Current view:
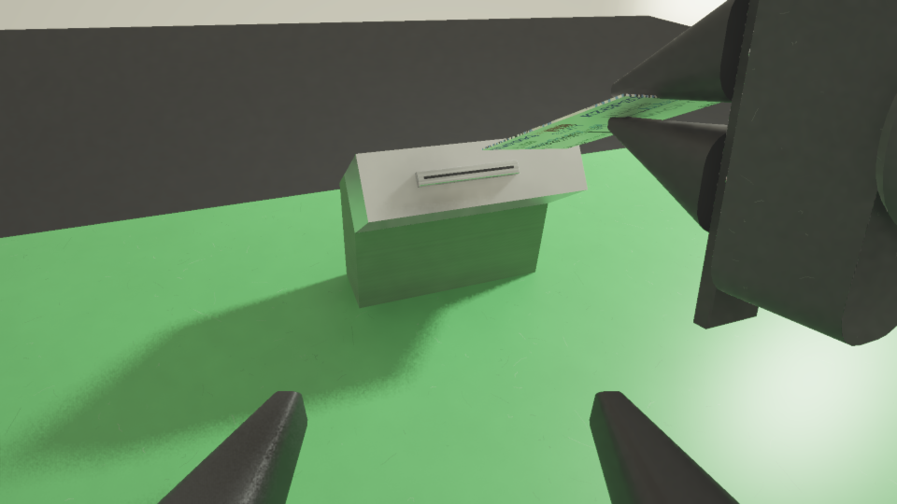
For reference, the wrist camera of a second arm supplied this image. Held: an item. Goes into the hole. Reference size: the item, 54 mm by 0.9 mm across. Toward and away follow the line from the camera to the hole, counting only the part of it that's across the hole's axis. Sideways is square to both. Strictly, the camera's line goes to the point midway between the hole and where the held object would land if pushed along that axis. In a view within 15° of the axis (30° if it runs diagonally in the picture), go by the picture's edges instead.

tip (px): (526, 148)
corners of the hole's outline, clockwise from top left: (424, 176), (512, 165), (512, 168), (425, 179)
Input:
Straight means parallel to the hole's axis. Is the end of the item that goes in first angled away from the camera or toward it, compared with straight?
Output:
toward
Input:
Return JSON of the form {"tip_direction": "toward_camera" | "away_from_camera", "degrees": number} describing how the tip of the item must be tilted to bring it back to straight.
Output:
{"tip_direction": "away_from_camera", "degrees": 7}
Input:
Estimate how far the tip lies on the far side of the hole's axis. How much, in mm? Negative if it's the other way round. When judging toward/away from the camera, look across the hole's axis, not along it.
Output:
17.2
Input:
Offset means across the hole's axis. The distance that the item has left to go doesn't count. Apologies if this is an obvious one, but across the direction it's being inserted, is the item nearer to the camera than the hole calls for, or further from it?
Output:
further
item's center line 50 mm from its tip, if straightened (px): (583, 114)
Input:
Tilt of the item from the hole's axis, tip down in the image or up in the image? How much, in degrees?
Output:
up, 8°
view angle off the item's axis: 40°
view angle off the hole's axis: 25°
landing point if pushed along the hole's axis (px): (498, 165)
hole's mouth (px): (470, 172)
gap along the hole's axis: 34.1 mm
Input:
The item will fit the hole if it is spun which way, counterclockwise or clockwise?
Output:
counterclockwise
